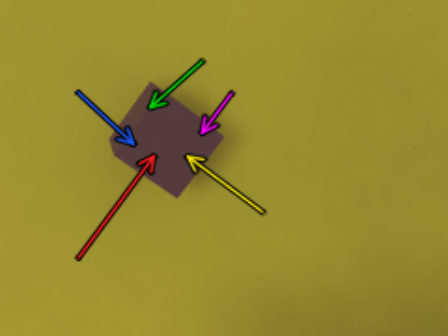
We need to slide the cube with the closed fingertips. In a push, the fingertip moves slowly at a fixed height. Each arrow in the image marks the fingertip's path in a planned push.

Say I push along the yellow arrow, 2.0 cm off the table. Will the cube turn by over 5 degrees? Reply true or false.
false
